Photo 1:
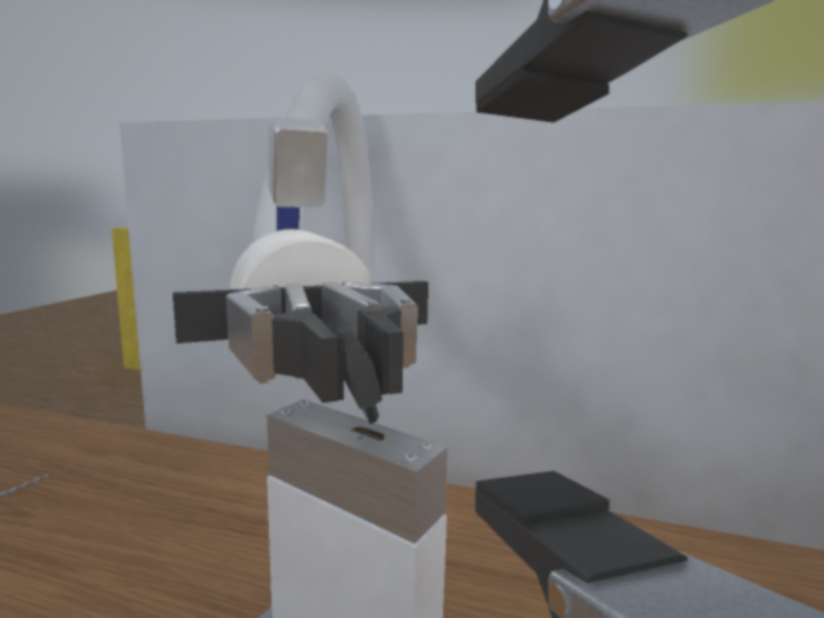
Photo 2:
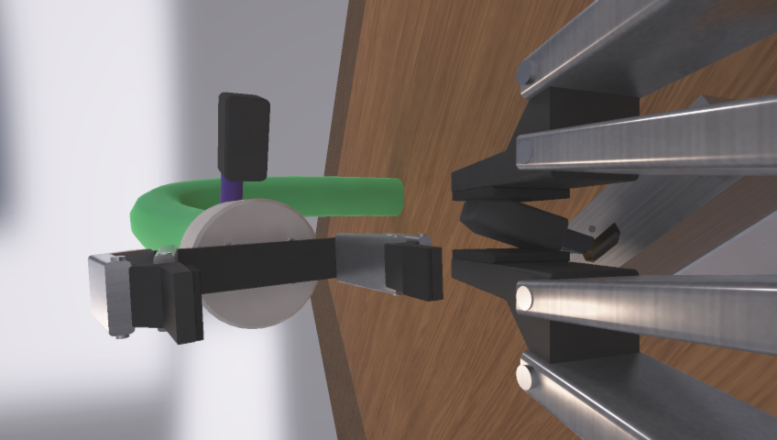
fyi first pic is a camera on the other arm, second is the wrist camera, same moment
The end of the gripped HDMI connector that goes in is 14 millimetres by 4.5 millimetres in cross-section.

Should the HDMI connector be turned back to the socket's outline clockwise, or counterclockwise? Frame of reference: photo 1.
counterclockwise

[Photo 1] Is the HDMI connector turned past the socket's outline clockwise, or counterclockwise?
clockwise

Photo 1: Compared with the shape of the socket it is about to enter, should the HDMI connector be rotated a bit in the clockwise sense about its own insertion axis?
No

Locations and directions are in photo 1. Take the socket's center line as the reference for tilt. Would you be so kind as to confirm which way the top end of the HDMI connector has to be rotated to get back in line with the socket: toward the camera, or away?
Away

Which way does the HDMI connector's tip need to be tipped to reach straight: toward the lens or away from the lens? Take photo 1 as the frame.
Toward the lens, by 16°.

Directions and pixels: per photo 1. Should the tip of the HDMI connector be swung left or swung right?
It should be swung left.
